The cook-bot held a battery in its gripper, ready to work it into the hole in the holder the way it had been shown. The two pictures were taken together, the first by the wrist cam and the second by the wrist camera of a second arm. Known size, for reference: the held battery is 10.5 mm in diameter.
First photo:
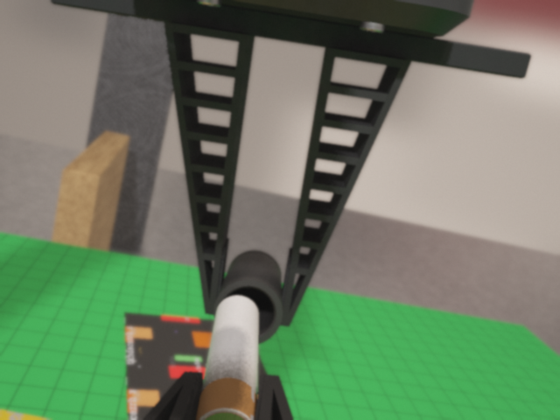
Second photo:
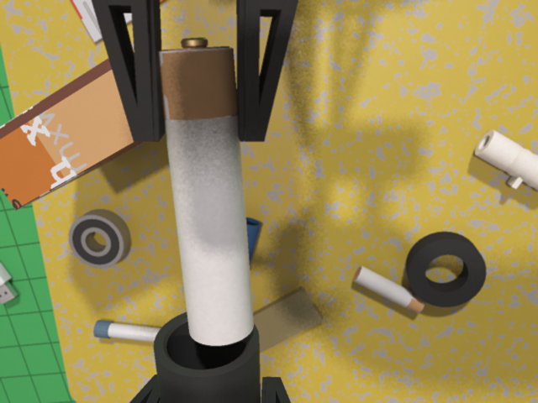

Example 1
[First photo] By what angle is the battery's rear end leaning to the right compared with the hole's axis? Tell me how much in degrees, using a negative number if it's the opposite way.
3

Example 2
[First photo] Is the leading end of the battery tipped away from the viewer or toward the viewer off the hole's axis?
toward

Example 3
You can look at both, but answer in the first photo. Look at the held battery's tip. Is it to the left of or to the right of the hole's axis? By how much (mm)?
left, 2.5 mm
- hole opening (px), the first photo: (248,313)
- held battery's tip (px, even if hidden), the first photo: (237,314)
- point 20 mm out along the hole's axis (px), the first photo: (242,345)
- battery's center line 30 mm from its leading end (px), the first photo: (230,386)
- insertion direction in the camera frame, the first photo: [0.00, -0.15, 0.99]
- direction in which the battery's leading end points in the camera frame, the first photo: [-0.03, -0.26, 0.96]
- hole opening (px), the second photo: (206,338)
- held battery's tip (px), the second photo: (221,329)
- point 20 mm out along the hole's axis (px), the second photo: (198,231)
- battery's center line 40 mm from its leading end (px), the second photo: (197,77)
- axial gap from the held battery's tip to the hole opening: 2.0 mm
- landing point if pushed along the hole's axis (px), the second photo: (222,338)
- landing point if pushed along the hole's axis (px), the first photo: (238,312)
